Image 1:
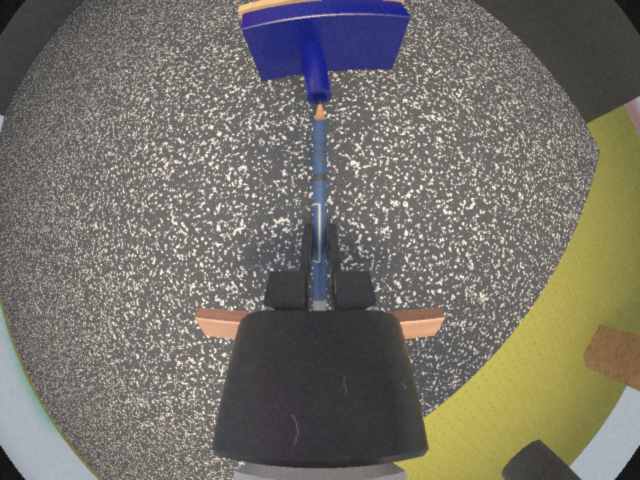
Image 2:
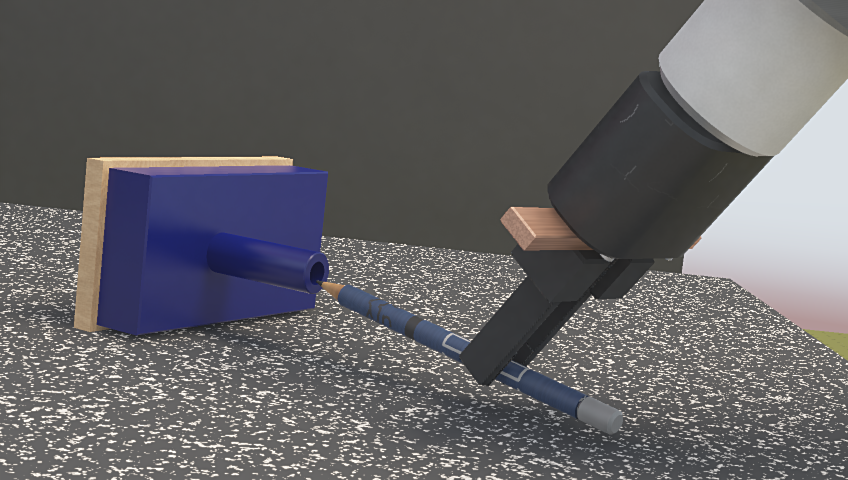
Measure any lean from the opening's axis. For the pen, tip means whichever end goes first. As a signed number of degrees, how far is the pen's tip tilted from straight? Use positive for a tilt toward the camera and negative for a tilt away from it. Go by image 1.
+8°
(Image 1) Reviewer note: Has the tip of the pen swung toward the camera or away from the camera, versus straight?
The tip has swung 8° toward the camera.
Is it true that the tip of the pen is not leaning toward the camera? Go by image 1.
No
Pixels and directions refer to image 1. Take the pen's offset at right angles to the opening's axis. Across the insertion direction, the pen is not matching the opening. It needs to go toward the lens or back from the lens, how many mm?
Toward the lens, 3 mm.
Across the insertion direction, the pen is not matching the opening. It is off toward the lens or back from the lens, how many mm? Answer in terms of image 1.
Back from the lens, 3 mm.
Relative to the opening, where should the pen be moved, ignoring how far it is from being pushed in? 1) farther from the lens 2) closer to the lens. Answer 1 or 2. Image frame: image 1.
2
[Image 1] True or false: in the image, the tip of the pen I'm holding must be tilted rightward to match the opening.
False
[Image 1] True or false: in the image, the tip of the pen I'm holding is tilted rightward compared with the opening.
True
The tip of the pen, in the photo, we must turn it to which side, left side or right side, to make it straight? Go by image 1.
left
